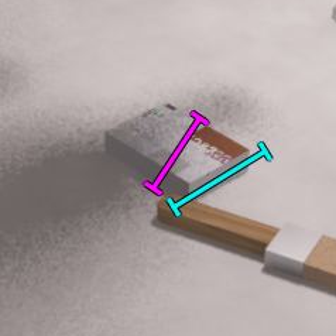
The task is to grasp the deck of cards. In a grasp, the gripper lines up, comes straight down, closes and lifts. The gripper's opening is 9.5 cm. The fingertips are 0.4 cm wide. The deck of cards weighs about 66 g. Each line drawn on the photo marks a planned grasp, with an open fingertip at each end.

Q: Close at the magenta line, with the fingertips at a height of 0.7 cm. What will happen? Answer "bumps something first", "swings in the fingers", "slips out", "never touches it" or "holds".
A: holds
